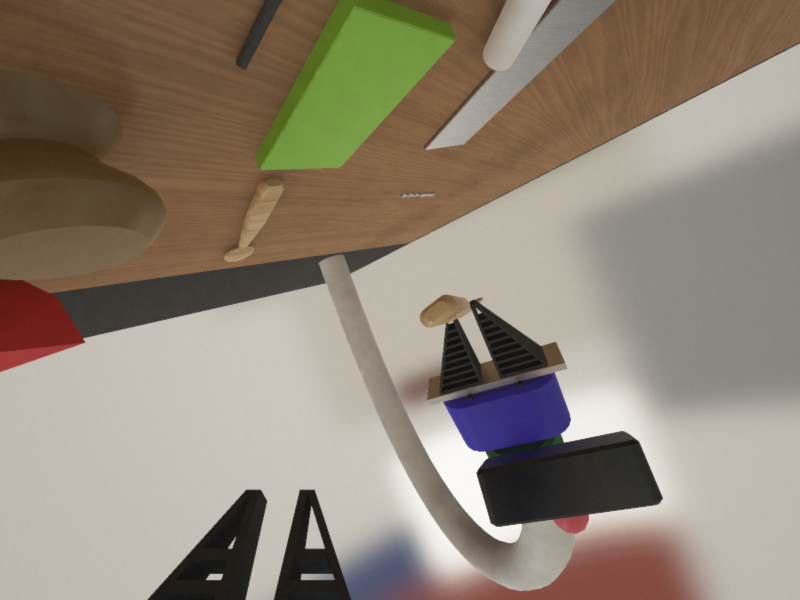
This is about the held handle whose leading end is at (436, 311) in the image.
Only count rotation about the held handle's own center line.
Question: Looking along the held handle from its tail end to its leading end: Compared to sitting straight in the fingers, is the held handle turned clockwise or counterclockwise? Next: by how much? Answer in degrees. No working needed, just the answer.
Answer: clockwise, 18°
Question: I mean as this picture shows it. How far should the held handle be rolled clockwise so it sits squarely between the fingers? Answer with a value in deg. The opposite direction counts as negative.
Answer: 18
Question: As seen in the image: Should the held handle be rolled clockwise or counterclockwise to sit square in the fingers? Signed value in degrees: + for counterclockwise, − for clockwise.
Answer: -18
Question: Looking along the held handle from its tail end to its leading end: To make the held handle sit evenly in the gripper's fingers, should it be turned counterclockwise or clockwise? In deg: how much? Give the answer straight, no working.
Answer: counterclockwise, 18°
